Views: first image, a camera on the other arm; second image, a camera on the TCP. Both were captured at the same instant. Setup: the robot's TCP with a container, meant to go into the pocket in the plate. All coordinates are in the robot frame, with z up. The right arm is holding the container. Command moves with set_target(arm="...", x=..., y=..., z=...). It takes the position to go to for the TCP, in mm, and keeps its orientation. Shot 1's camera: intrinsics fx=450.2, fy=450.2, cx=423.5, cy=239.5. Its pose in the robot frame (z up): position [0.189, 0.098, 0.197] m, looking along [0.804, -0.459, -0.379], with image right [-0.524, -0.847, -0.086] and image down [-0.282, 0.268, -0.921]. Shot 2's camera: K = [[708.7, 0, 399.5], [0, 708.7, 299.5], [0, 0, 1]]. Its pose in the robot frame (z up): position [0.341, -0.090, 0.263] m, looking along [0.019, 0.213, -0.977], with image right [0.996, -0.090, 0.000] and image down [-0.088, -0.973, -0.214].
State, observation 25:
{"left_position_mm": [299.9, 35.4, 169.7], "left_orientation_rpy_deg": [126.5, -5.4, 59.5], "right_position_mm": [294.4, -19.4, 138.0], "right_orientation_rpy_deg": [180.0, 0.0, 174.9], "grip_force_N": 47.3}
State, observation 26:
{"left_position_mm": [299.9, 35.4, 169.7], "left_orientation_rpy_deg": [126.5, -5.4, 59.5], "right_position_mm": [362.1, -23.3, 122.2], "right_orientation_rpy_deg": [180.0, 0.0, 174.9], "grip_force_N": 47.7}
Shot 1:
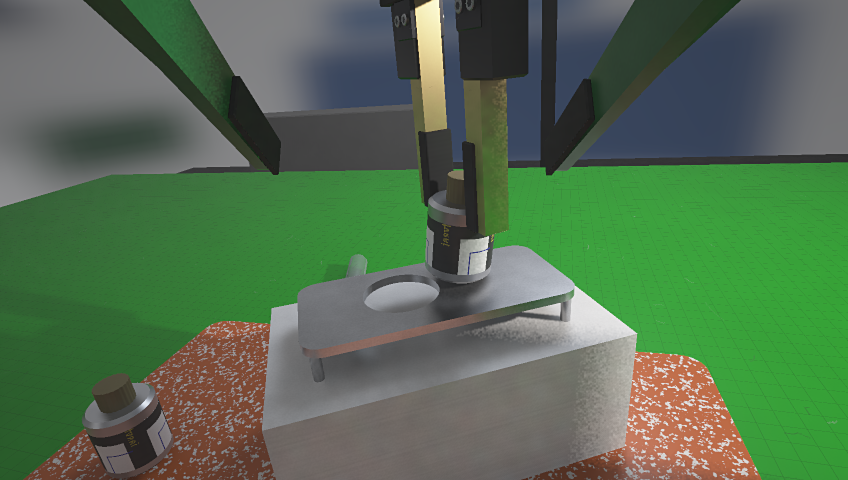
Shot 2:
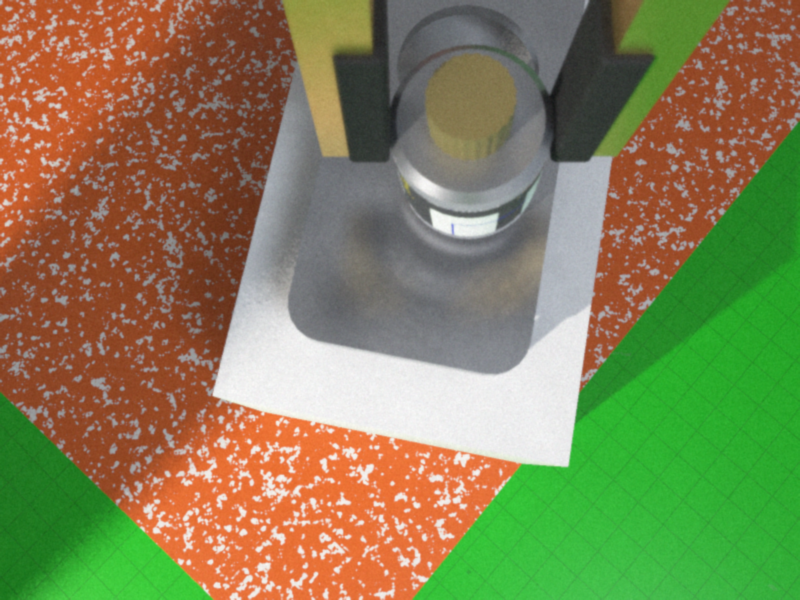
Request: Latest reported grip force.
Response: 47.7 N

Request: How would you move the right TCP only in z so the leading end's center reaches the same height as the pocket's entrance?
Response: set_target(arm="right", x=362.1, y=-23.3, z=118.6)

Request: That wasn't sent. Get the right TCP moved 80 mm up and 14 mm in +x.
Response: set_target(arm="right", x=376.1, y=-23.3, z=202.2)
